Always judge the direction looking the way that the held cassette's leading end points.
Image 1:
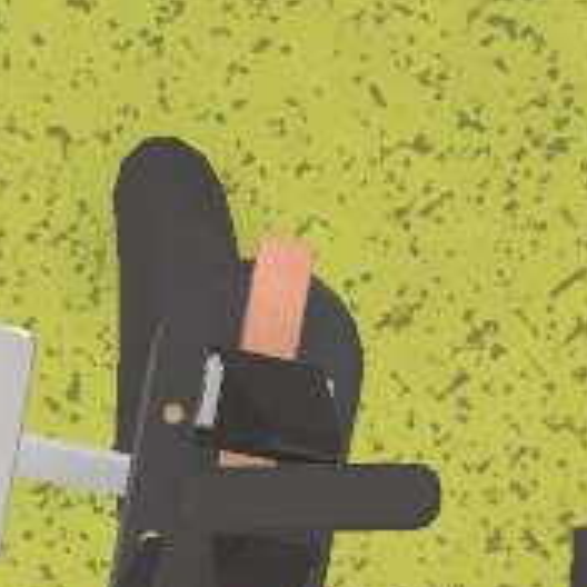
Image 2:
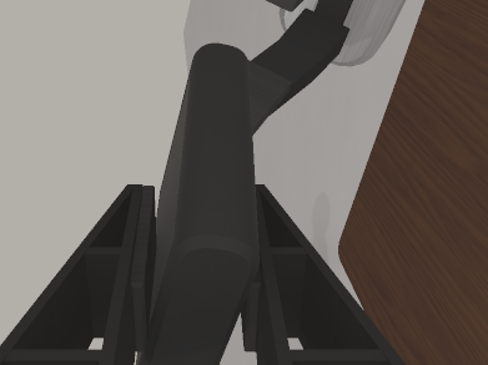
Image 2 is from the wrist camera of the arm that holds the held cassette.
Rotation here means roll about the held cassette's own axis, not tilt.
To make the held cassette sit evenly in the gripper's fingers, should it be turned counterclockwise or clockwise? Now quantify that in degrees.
counterclockwise, 12°
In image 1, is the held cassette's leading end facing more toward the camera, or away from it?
toward
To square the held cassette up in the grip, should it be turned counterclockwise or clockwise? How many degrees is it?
counterclockwise, 12°
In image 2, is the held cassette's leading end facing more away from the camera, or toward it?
away
